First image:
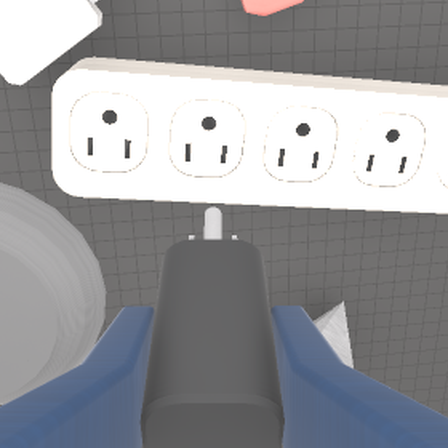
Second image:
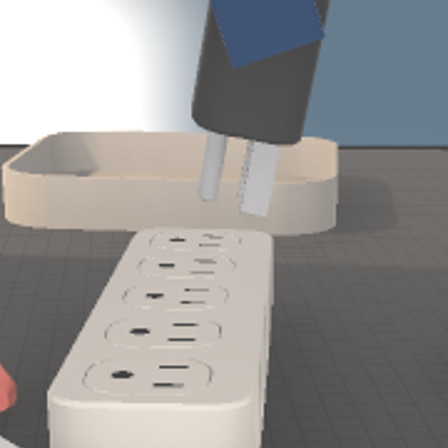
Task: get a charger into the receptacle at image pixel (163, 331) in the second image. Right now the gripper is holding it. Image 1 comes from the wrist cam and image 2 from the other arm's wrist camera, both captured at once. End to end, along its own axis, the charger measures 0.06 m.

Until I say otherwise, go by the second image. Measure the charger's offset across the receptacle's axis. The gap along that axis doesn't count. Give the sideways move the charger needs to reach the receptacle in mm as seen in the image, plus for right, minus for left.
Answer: -17 mm

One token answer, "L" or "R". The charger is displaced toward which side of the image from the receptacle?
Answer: R

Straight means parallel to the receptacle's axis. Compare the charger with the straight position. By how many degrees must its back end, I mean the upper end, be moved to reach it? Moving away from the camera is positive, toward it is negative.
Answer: +5°

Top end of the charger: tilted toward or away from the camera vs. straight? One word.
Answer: toward

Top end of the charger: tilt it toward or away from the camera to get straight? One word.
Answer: away

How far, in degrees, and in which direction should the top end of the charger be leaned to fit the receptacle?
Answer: 10° to the left

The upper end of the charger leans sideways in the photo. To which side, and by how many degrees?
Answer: Right, 10°

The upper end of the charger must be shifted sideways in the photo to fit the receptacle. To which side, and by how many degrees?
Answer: Left, 10°
